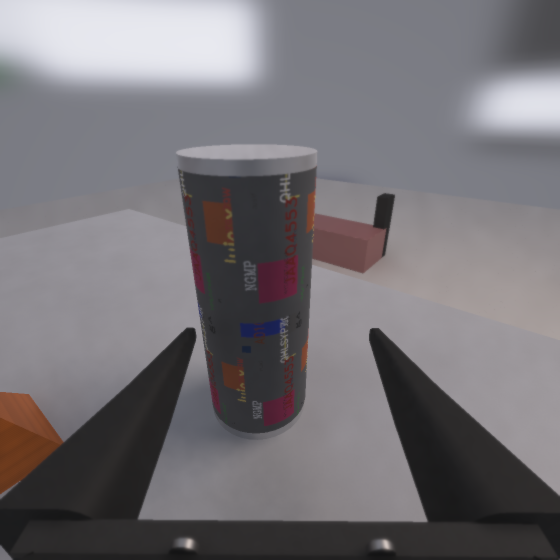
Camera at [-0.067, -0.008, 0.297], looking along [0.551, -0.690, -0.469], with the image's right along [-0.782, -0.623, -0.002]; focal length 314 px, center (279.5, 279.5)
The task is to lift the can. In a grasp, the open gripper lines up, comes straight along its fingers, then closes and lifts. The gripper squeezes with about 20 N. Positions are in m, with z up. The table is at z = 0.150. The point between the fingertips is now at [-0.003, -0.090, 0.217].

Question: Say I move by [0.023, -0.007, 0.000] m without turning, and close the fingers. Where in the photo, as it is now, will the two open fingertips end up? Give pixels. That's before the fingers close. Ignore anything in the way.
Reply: [176, 307] and [328, 307]

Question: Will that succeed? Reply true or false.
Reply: true

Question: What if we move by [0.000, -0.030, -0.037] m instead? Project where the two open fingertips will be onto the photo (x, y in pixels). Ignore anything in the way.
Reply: [250, 361] and [384, 361]

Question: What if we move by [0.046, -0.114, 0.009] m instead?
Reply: [280, 223] and [377, 223]
